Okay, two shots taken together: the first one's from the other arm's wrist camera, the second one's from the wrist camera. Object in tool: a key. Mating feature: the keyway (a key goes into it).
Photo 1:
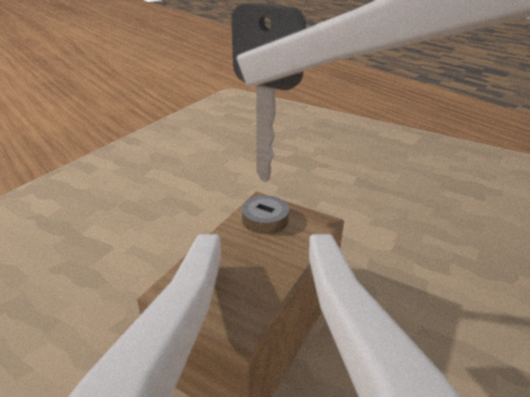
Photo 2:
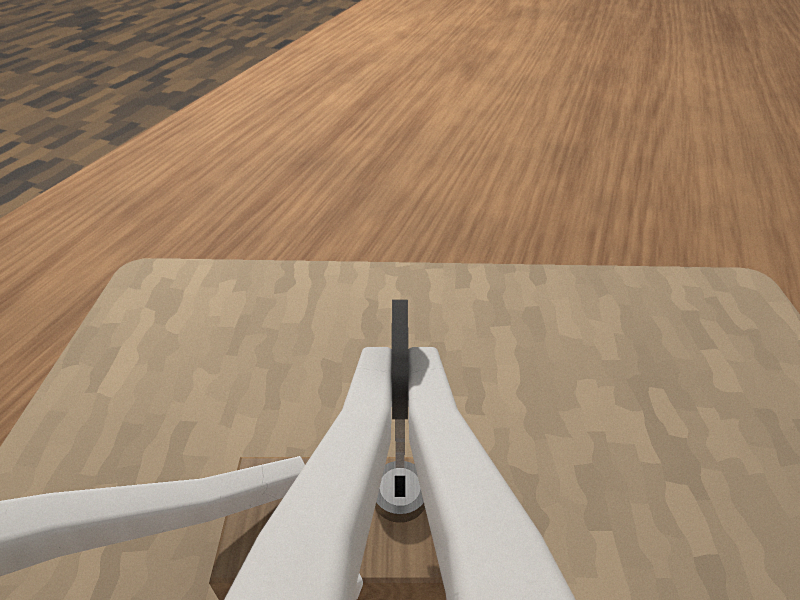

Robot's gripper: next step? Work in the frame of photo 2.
It's lined up and straight, so push it straight in.
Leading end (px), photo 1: (265, 180)
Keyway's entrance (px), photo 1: (265, 208)
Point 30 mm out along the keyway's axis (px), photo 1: (266, 132)
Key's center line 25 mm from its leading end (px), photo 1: (266, 111)
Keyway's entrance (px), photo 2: (400, 486)
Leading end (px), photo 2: (400, 464)
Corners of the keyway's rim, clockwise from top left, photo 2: (394, 475), (405, 475), (405, 497), (394, 497)
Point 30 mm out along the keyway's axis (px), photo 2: (400, 427)
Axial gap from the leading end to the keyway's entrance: 11.9 mm
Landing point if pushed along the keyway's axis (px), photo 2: (400, 486)
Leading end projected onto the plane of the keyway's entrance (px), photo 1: (265, 208)
